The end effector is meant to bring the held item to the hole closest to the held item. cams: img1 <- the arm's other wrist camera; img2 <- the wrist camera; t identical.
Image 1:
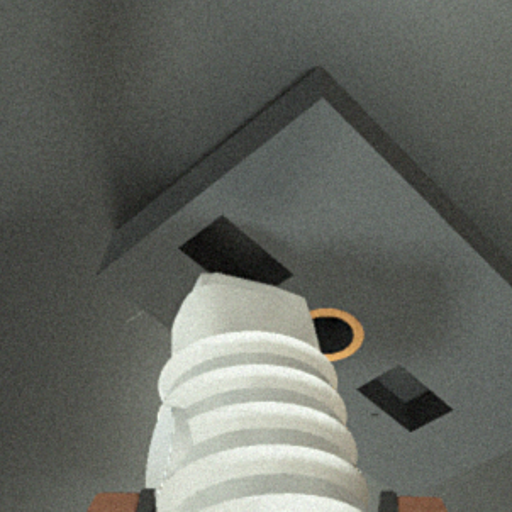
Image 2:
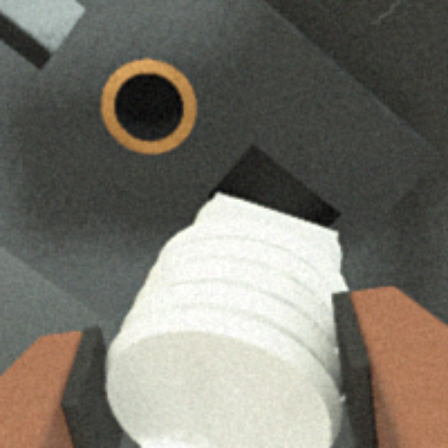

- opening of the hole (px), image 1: (236, 261)
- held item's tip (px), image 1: (238, 293)
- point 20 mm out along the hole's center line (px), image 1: (227, 330)
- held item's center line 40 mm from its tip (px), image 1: (261, 474)
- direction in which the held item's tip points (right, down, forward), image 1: [-0.16, -0.44, 0.89]
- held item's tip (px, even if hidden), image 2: (269, 232)
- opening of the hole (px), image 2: (274, 205)
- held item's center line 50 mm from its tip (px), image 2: (223, 389)
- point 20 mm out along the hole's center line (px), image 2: (280, 245)
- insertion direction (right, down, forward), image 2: [0.00, -0.42, 0.91]
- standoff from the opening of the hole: 11 mm
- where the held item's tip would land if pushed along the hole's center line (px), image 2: (267, 211)
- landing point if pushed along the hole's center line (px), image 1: (243, 258)

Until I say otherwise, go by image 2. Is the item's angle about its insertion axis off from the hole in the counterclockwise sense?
Yes.

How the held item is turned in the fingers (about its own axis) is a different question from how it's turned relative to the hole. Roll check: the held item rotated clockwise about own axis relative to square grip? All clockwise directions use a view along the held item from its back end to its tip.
yes

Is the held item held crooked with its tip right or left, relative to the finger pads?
right

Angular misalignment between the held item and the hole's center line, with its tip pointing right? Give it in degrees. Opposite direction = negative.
10.4

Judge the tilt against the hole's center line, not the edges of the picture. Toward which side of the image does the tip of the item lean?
Right
